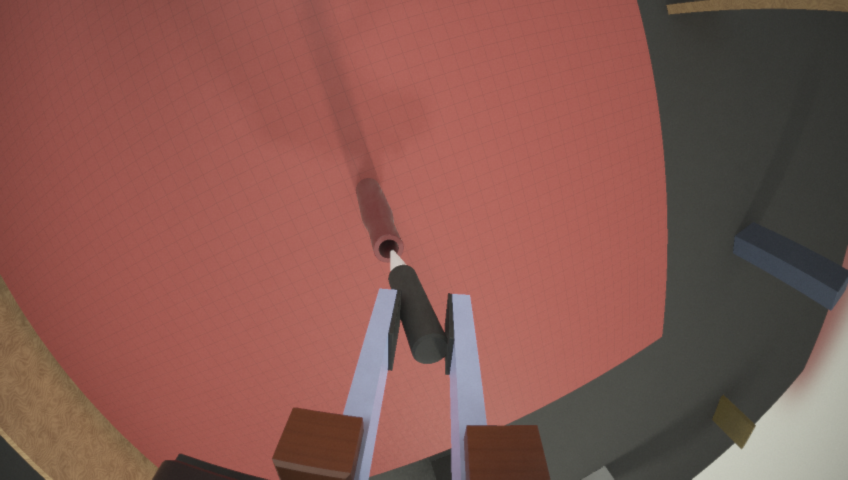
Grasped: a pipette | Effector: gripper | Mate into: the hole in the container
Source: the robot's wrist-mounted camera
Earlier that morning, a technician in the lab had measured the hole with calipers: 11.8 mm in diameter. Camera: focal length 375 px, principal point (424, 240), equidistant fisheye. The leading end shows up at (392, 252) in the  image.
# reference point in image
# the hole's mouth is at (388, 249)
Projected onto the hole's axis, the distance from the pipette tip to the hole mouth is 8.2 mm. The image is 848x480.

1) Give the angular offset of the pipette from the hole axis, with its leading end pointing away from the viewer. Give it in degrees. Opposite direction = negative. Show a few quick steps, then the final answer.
Leading end at (392, 252)
50 mm back along its center line: (410, 297)
If it were straight, that would be at (409, 297)
The difference has a component of 0.2 px away from the viewer
At about 1.94 px/mm, that's 0.2 / 1.94 = 0.1 mm
Its back end leans asin(0.1 / 50) = 0° that way
Answer: 0

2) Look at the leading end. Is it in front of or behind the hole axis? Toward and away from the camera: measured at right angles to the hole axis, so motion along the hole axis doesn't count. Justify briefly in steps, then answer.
Leading end at (392, 252), hole at (388, 249)
Gap along the axis ≈ 8.2 mm
Pushed straight in, it lands at (390, 246)
Its miss has a component of 1.8 px toward the viewer
Scale that way ≈ 1.59 px/mm
Offset = 1.8 / 1.59 = 1.1 mm
Answer: In front

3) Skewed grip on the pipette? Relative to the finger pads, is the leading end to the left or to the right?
Left
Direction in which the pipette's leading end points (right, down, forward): [-0.23, -0.37, 0.90]
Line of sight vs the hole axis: 24 degrees
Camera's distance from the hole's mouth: 21.6 cm
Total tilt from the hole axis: 0 degrees
